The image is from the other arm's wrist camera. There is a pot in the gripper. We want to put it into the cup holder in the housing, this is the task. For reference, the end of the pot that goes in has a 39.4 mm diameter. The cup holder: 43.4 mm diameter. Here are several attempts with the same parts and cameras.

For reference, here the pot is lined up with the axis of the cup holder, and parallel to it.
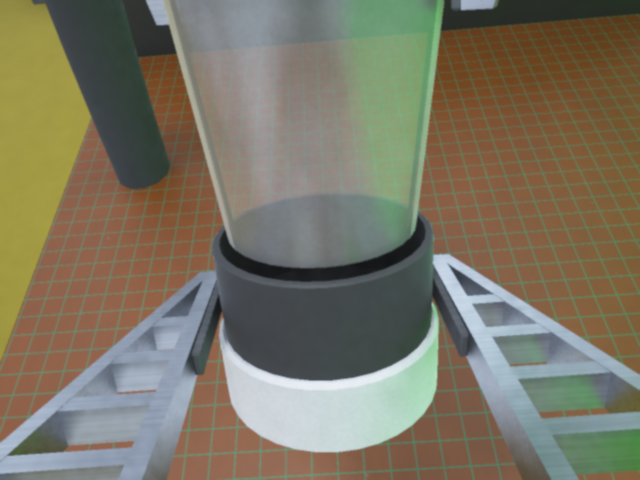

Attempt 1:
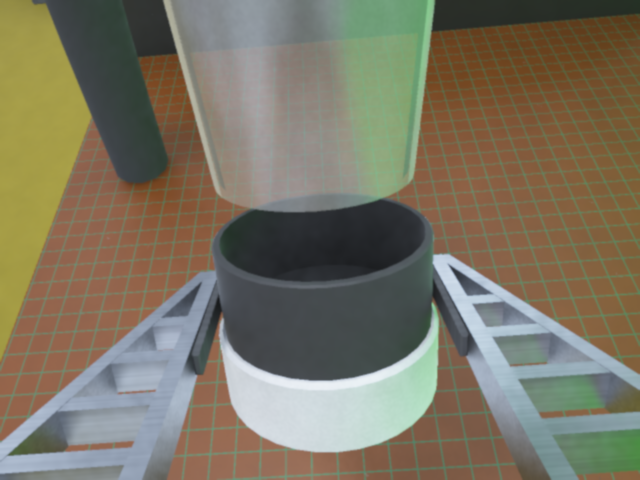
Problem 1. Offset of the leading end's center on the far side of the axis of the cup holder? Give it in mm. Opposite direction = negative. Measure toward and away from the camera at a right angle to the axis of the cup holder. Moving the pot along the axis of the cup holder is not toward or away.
-1.5

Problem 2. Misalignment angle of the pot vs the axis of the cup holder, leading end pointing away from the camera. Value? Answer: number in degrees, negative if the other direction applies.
0
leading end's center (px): (313, 174)
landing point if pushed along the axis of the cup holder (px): (318, 234)
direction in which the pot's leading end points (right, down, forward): [0.07, 0.90, 0.43]

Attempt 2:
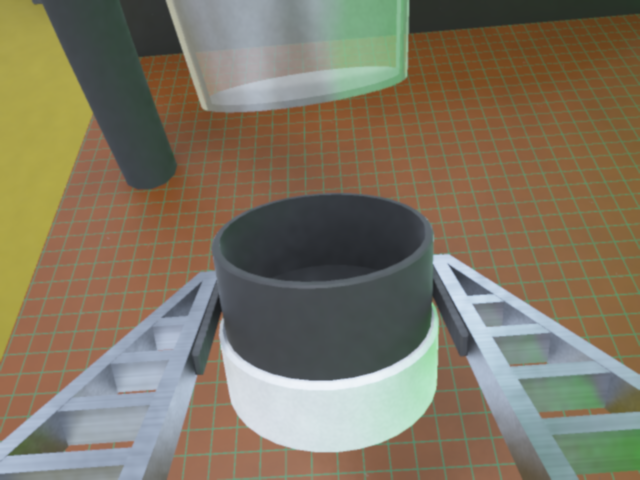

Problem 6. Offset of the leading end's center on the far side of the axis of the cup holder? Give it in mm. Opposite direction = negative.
+1.9

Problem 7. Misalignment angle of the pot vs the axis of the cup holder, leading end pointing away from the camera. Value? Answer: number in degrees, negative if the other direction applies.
-2
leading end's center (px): (303, 88)
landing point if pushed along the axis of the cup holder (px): (314, 227)
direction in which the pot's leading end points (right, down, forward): [0.14, 0.91, 0.39]

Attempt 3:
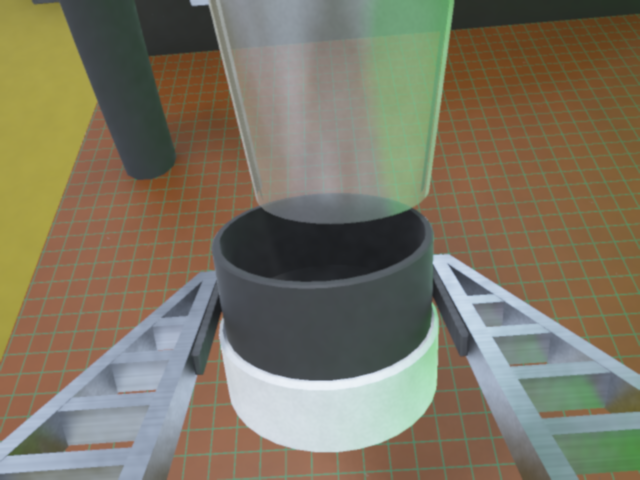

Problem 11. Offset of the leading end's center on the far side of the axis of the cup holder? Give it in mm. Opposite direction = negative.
+12.7

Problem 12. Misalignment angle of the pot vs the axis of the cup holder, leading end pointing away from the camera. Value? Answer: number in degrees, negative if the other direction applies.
0
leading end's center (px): (342, 188)
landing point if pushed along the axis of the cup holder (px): (342, 207)
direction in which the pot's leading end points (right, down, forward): [0.07, 0.90, 0.43]

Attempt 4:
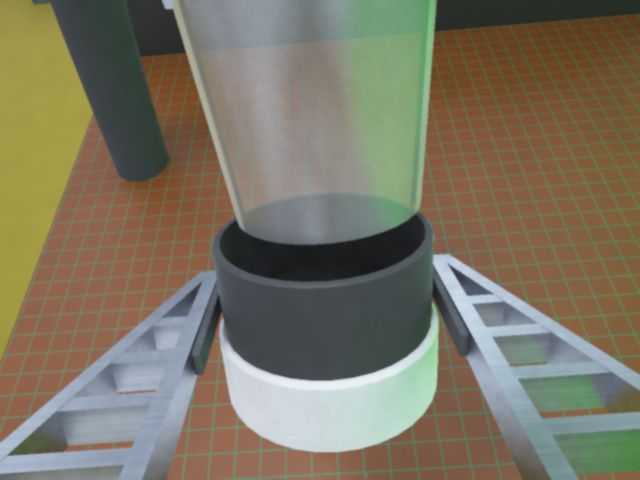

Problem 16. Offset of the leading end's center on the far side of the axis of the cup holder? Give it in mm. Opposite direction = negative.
+4.3

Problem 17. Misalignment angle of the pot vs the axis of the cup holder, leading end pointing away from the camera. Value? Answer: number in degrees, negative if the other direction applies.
-1
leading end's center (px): (328, 206)
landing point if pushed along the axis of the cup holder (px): (329, 222)
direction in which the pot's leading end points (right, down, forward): [0.11, 0.91, 0.40]
